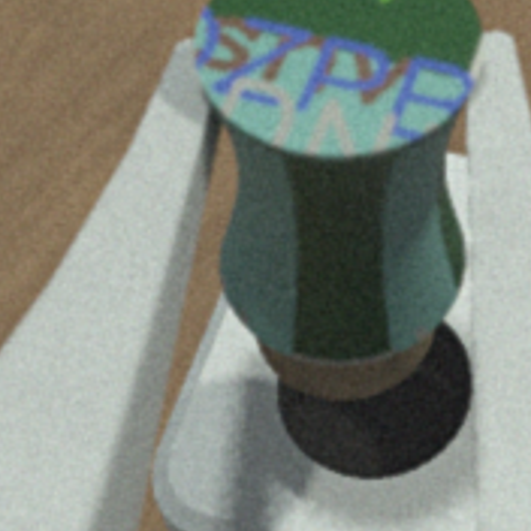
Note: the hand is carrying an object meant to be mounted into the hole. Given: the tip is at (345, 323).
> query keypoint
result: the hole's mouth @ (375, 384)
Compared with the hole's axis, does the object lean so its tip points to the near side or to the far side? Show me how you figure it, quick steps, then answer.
If it were straight, the object would be seen about 27° from end-on
It's seen about 32° from end-on
Its tail end leans 32 - 27 = 5° to the far side, so its tip points to the near side
Final answer: Near side

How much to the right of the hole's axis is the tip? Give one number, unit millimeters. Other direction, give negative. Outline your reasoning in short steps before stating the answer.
Tip at (345, 323), hole at (375, 384)
Gap along the axis ≈ 11.5 mm
Pushed straight in, it lands at (351, 383)
Its miss has a component of 23.8 px left
Scale that way ≈ 11.55 px/mm
Offset = 23.8 / 11.55 = 2.1 mm
Final answer: -2.1

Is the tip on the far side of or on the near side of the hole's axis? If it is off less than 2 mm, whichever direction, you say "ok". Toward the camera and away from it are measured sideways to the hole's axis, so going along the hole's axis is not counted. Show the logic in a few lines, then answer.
Tip at (345, 323), hole at (375, 384)
Gap along the axis ≈ 11.5 mm
Pushed straight in, it lands at (351, 383)
Its miss has a component of 3.8 px to the far side
Scale that way ≈ 10.66 px/mm
Offset = 3.8 / 10.66 = 0.4 mm
Final answer: ok

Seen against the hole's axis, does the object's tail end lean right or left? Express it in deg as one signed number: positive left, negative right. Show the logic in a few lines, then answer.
Tip at (345, 323)
30 mm back along its center line: (341, 91)
If it were straight, that would be at (322, 123)
The difference has a component of 21.6 px right
At about 14.74 px/mm, that's 21.6 / 14.74 = 1.5 mm
Its tail end leans asin(1.5 / 30) = 3° that way, so its tip points left
Final answer: -3
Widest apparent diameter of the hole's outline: 193 px
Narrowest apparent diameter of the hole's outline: 176 px
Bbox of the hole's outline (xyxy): [279, 299, 470, 476]
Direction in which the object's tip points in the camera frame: [-0.08, 0.68, 0.72]
